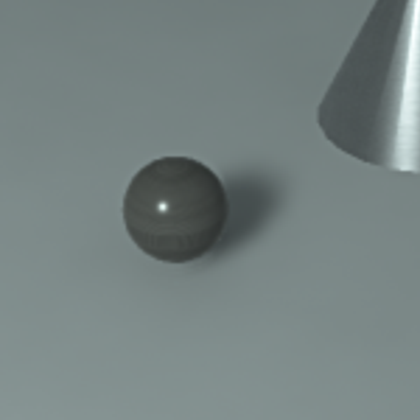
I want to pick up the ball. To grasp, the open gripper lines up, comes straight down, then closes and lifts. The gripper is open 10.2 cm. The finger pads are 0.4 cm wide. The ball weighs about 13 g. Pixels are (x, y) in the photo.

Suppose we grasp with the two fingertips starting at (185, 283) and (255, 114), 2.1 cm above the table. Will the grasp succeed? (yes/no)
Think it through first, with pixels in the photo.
Way in: clear.
The fingers overlap it by 0.8 cm from their tips.
They only catch its edge, so the first finger pushes it aside.
Answer: no
